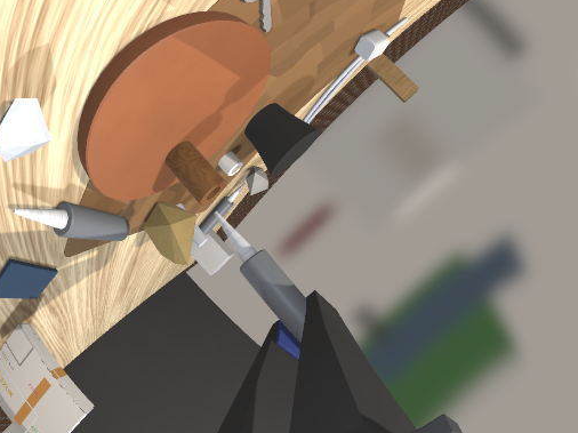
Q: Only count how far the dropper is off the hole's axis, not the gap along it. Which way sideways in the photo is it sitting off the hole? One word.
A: left
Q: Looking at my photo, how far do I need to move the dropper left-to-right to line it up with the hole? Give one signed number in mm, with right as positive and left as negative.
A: +7.1 mm
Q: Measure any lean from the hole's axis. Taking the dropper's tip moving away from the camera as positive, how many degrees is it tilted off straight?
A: 9°
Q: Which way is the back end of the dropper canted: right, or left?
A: It's canted left.
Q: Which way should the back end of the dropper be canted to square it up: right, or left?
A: It should be canted right.
